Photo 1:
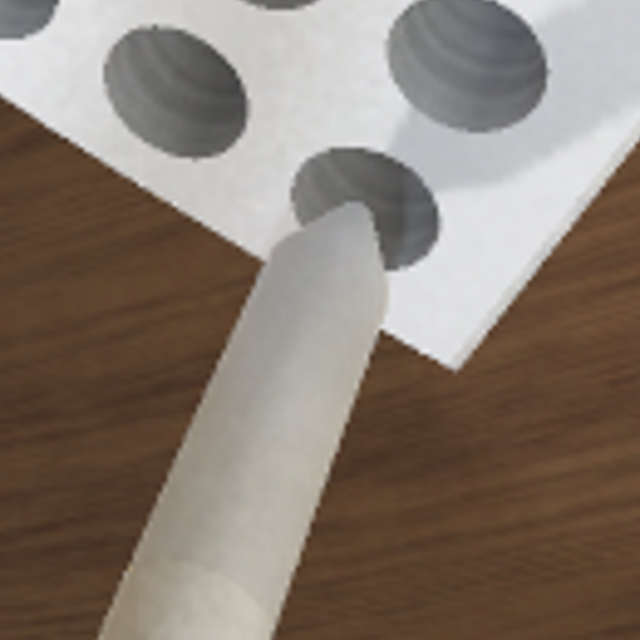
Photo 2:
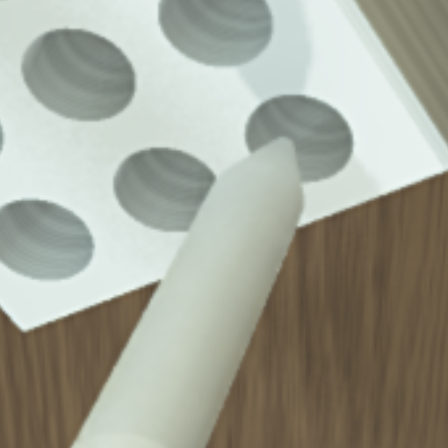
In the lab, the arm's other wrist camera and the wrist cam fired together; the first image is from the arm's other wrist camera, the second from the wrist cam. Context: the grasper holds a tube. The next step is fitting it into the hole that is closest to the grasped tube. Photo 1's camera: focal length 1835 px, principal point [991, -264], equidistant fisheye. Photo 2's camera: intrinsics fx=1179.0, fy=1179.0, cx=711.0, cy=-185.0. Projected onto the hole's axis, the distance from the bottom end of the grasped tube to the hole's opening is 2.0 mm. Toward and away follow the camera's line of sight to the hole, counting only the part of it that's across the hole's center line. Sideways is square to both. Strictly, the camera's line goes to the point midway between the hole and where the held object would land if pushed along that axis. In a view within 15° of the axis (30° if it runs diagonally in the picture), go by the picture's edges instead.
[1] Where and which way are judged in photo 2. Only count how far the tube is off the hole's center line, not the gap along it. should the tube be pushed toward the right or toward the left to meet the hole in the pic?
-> toward the right

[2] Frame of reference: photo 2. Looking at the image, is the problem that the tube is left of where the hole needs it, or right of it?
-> It's left of it.

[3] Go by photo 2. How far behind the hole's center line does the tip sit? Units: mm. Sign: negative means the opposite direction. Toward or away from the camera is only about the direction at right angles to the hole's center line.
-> -0.1

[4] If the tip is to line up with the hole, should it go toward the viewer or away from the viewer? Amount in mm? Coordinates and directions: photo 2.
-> Away, 0.1 mm

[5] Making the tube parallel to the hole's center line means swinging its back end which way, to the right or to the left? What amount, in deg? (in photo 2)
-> 0°

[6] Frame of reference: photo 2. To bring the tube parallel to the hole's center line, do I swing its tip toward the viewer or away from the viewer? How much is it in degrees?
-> 0°
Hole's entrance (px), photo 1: [365, 210]
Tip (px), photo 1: [356, 213]
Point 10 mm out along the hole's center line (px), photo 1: [330, 293]
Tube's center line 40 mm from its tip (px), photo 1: [194, 618]
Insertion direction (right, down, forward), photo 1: [-0.03, -0.38, 0.92]
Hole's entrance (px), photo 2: [299, 139]
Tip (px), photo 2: [283, 146]
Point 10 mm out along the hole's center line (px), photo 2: [270, 201]
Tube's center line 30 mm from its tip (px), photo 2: [175, 374]
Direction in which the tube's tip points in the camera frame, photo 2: [-0.03, -0.38, 0.92]
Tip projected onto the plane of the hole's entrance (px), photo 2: [289, 134]
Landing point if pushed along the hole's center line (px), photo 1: [363, 197]

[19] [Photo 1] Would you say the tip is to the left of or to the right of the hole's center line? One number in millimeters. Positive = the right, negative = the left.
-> -0.5
